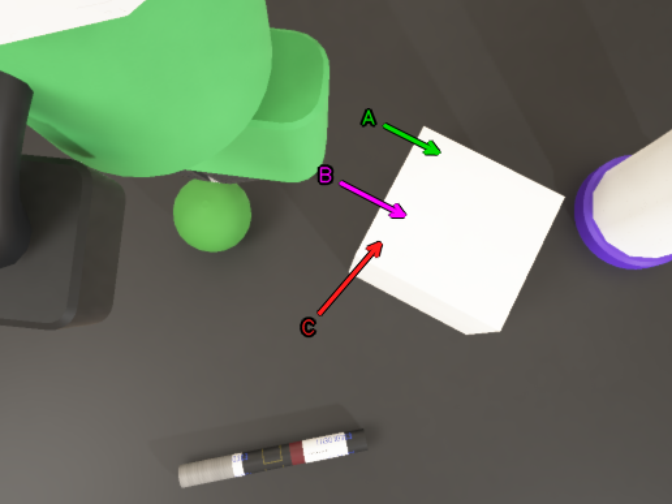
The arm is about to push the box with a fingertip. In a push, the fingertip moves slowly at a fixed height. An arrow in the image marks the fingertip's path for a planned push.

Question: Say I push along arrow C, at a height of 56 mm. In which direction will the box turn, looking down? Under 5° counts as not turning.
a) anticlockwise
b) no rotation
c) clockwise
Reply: c
